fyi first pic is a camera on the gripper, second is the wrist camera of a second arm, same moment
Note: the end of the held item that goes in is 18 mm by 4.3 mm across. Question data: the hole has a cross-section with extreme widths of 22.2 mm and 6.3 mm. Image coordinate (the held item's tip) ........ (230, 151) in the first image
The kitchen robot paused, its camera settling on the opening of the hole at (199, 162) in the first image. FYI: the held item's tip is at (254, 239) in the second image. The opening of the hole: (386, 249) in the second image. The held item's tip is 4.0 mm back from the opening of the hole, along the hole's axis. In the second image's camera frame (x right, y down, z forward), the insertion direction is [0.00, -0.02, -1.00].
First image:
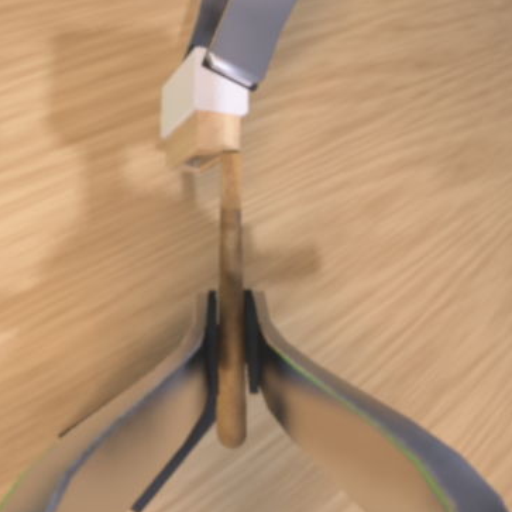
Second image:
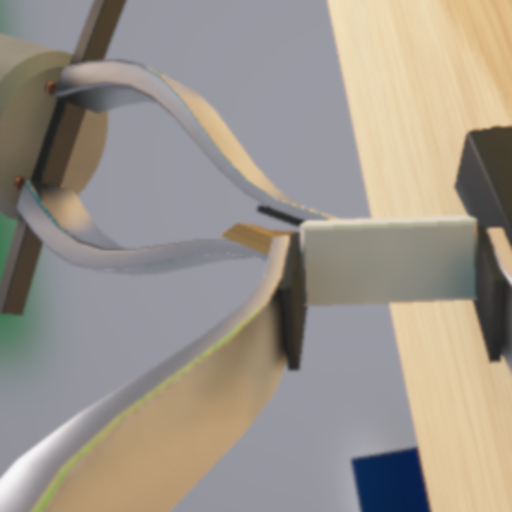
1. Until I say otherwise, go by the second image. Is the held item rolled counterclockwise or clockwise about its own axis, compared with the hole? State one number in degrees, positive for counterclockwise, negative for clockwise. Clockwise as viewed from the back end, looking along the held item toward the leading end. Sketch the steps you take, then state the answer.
Across its leading end, its midline runs from (251, 248) to (257, 231)
Matched to the hole, that would run from (254, 249) to (254, 230)
So it's rolled about 21° counterclockwise
Answer: +21

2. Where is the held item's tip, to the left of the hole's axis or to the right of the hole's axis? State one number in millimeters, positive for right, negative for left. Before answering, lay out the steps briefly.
Leading end at (254, 239), hole at (386, 249)
Gap along the axis ≈ 4.0 mm
Pushed straight in, it lands at (251, 241)
Its miss has a component of 135.0 px left
Scale that way ≈ 4.7 px/mm
Offset = 135.0 / 4.7 = 28.7 mm
Answer: -28.7

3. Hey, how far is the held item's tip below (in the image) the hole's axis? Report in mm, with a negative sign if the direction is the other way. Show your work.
Leading end at (254, 239), hole at (386, 249)
Gap along the axis ≈ 4.0 mm
Pushed straight in, it lands at (251, 241)
Its miss has a component of 7.6 px toward the top of the picture
Scale that way ≈ 4.68 px/mm
Offset = 7.6 / 4.68 = 1.6 mm
Answer: -1.6

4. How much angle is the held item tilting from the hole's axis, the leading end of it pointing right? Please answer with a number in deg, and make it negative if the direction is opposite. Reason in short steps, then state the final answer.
Leading end at (254, 239)
10 mm back along its center line: (272, 241)
If it were straight, that would be at (261, 236)
The difference has a component of 11.7 px right
At about 4.27 px/mm, that's 11.7 / 4.27 = 2.7 mm
Its back end leans asin(2.7 / 10) = 16° that way, so its leading end points left
Answer: -16

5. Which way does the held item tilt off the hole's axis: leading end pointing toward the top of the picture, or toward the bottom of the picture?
up

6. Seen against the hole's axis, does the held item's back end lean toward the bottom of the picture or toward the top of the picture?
down

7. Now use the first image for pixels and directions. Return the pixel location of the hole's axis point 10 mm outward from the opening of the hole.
(199, 198)

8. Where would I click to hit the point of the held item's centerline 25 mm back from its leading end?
(231, 259)

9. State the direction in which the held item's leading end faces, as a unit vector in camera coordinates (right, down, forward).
[-0.01, -0.98, -0.18]

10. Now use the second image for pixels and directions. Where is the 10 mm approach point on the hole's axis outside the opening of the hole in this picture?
(385, 245)

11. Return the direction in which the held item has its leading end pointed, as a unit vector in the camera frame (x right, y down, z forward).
[-0.27, -0.13, -0.95]

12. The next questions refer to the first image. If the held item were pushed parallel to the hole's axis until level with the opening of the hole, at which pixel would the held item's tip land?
(230, 134)
